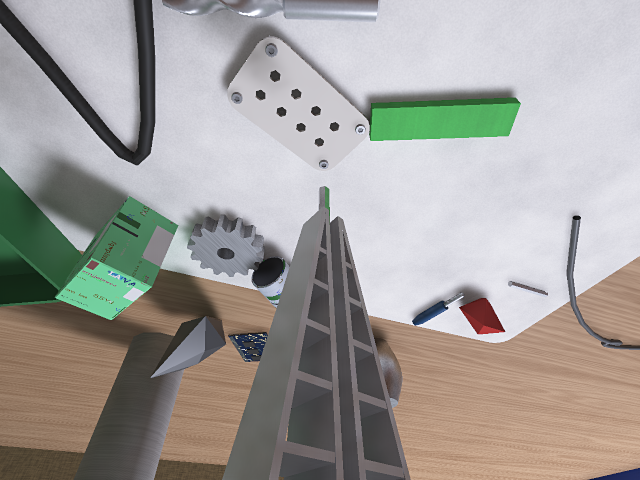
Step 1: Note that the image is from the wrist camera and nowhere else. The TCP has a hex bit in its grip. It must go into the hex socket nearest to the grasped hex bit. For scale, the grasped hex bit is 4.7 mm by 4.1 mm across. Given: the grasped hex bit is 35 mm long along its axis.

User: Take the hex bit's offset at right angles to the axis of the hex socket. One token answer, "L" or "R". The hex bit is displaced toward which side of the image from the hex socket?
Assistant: R

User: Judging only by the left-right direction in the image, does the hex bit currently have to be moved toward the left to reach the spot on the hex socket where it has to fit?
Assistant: Yes

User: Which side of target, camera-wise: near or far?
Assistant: Near.

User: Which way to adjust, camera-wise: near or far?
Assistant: Far.
